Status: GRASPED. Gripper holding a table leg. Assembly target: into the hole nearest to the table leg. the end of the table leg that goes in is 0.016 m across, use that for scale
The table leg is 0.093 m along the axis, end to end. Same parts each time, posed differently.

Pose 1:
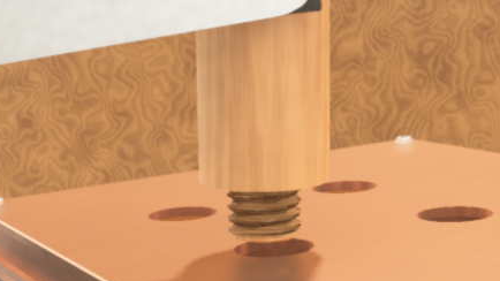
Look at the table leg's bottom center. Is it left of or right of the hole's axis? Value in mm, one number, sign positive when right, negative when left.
-1.9

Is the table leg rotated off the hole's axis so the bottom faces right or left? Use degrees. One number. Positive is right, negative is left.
-2.7
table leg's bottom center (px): [264, 234]
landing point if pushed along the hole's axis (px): [265, 248]
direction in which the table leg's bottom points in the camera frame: [0.03, 0.96, 0.27]

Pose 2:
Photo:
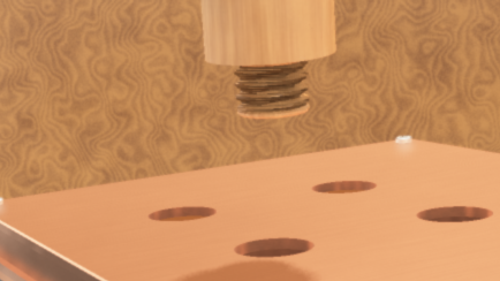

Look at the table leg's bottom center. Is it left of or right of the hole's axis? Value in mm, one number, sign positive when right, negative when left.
1.5

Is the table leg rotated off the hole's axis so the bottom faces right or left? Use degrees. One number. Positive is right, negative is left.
0.0
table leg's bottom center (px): [273, 111]
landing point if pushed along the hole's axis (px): [280, 241]
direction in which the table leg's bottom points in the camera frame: [0.08, 0.95, 0.32]

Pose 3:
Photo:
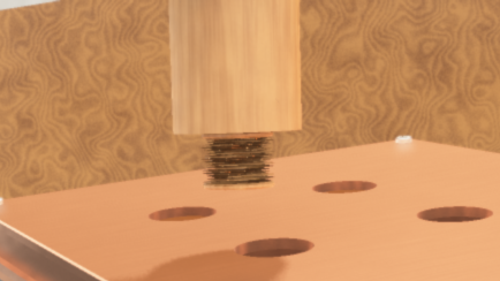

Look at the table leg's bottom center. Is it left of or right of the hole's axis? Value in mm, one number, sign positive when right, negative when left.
-6.8

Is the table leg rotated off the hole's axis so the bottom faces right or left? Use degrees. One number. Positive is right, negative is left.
-1.9
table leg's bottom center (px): [238, 187]
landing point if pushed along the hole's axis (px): [242, 246]
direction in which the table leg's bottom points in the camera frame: [0.04, 0.99, 0.15]

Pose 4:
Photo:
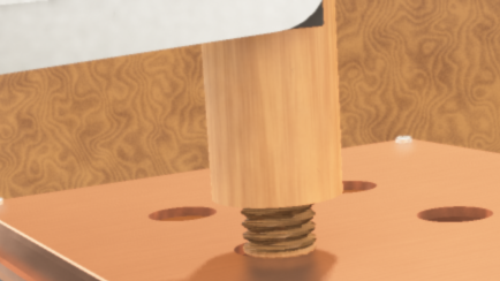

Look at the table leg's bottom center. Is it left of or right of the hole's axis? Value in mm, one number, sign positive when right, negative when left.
1.3

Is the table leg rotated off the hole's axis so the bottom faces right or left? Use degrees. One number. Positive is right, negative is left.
0.0
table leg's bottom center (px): [280, 250]
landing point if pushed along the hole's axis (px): [280, 250]
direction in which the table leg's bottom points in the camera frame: [0.07, 0.96, 0.26]

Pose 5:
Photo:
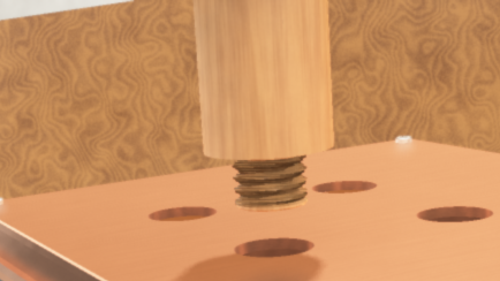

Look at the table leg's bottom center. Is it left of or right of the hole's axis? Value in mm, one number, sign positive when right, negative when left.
0.0

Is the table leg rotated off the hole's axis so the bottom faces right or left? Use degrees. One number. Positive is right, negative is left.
0.0
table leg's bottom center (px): [271, 204]
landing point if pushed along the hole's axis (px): [273, 247]
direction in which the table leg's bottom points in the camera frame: [0.07, 0.96, 0.26]

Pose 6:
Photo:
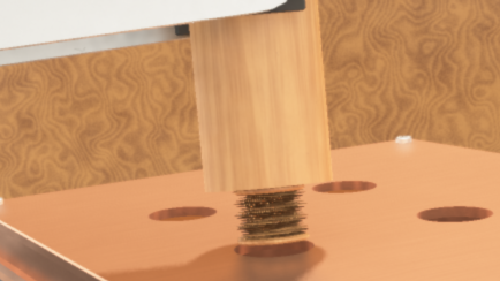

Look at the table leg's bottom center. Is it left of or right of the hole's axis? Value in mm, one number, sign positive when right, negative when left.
0.0

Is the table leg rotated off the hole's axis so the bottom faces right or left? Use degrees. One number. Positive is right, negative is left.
1.9
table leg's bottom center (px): [273, 241]
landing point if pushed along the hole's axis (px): [273, 247]
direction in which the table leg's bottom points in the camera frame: [0.10, 0.99, 0.11]
